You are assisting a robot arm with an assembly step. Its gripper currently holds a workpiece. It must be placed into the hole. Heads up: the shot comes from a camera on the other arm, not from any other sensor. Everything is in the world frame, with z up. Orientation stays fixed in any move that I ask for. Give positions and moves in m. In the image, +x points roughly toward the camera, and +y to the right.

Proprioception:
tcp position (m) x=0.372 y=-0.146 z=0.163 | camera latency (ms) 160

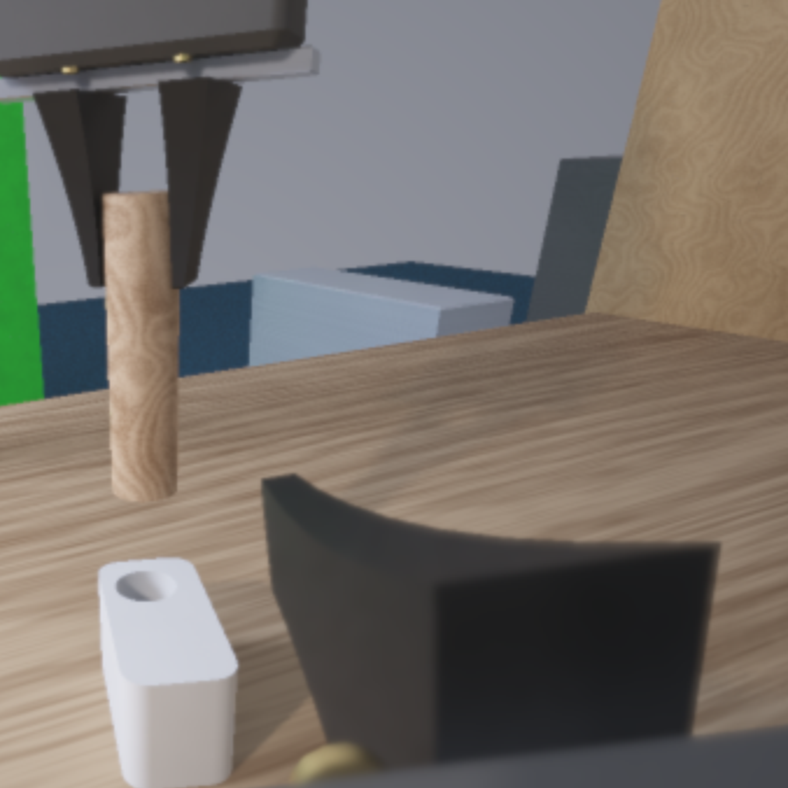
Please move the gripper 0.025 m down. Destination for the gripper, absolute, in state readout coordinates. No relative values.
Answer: x=0.372 y=-0.146 z=0.138
